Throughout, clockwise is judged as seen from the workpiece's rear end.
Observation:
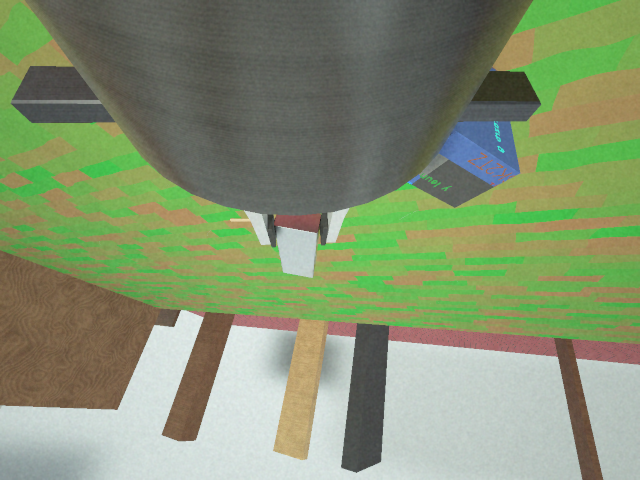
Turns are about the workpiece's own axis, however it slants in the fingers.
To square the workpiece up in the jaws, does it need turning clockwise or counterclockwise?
Counterclockwise
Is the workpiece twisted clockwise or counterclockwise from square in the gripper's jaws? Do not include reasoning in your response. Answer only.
Clockwise
